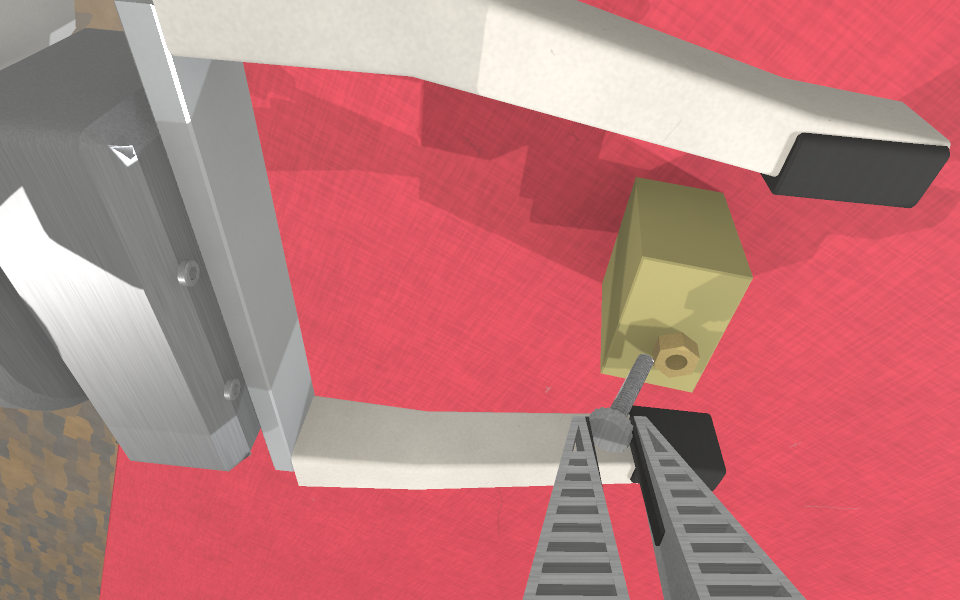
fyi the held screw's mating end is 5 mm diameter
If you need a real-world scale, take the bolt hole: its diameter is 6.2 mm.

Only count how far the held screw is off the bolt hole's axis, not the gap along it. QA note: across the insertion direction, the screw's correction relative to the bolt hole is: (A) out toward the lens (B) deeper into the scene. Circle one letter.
B
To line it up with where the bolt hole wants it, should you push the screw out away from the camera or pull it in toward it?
Push out
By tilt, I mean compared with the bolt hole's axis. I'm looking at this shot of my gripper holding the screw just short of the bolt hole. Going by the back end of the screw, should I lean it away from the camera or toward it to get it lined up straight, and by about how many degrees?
Away from the camera, 6.0°
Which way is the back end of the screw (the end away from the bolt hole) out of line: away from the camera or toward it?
Toward it
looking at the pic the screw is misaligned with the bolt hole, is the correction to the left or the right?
to the right
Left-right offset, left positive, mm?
9 mm
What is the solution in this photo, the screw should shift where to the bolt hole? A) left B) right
B
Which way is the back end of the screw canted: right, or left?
It's canted left.
